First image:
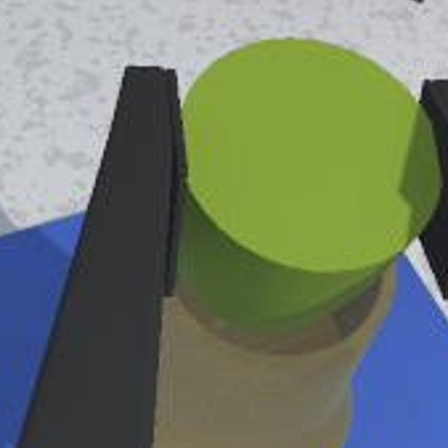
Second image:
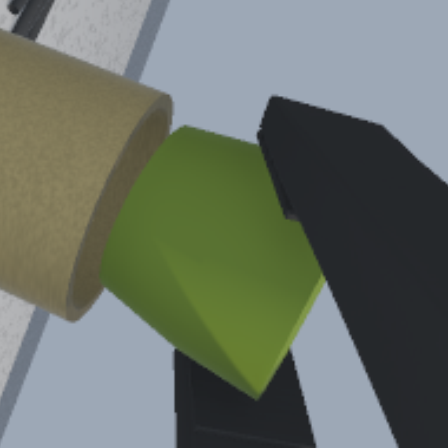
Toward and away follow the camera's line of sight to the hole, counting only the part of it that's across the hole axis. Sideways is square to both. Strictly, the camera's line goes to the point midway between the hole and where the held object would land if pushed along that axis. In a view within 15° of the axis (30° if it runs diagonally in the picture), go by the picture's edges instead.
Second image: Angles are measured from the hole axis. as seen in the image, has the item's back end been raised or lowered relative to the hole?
it's been lowered.
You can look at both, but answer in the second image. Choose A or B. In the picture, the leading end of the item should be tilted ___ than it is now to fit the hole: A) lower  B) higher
A
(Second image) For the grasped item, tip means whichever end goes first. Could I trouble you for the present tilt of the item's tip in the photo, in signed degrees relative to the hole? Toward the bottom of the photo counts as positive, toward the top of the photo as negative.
-4.8°
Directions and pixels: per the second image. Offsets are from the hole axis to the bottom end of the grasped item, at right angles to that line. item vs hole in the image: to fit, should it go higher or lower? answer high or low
low
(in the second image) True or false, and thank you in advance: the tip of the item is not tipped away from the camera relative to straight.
False
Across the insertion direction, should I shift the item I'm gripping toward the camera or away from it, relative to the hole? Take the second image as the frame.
I should shift it away from the camera.
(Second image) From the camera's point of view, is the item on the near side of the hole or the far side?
The near side.
